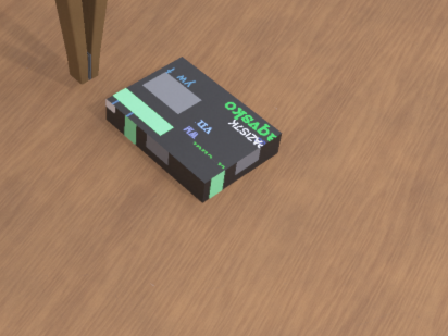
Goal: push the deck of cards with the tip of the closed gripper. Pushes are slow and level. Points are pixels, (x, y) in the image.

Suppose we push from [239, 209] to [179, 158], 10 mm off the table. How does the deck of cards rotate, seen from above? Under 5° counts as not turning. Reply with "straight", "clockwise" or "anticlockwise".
clockwise
